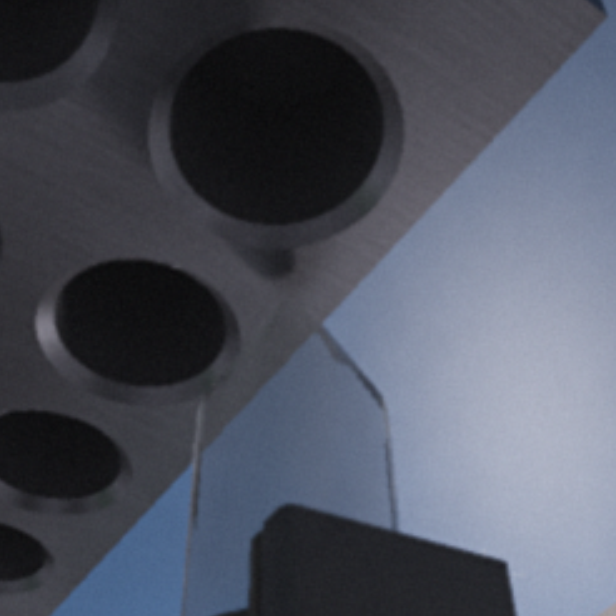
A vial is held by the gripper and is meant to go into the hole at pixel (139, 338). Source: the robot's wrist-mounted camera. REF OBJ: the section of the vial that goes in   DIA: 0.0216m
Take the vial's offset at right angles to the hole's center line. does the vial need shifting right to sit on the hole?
no

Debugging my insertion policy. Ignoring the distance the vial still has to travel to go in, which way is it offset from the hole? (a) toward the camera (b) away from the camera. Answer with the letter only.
a

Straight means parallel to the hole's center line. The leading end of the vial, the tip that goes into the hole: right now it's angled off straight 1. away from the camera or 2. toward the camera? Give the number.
1

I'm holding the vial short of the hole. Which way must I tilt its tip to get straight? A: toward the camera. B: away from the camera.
A

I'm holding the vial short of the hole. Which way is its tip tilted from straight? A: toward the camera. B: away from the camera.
B
